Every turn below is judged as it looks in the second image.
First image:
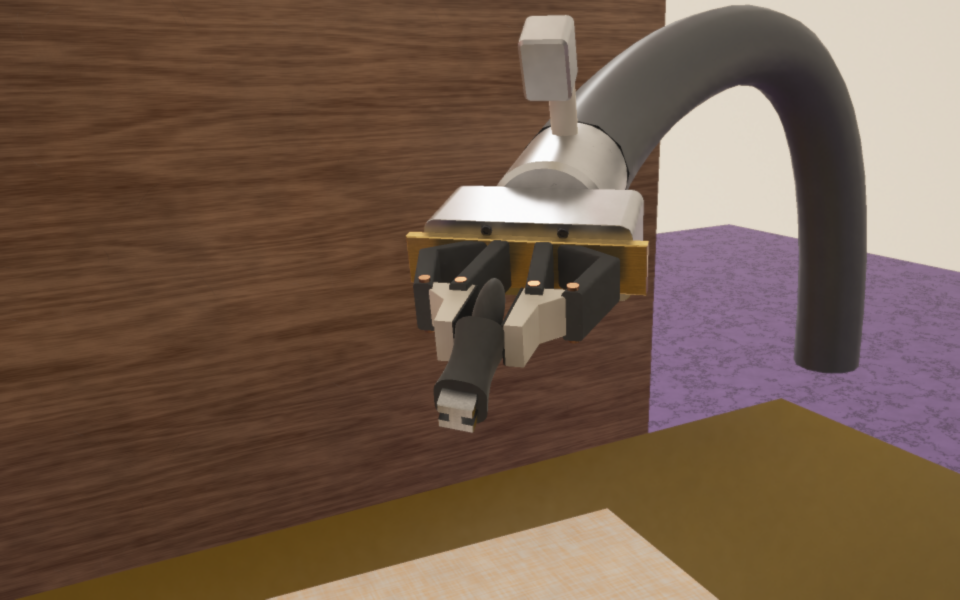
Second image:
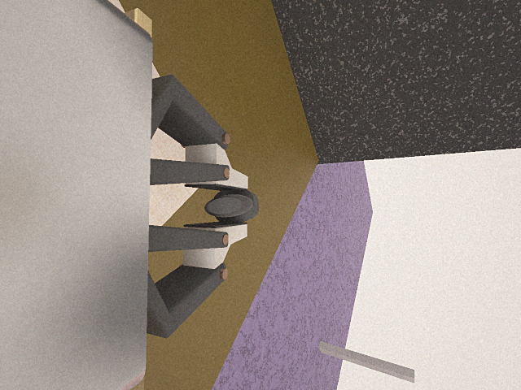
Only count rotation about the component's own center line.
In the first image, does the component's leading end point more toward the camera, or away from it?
Toward
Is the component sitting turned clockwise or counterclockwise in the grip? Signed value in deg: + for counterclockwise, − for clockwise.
8
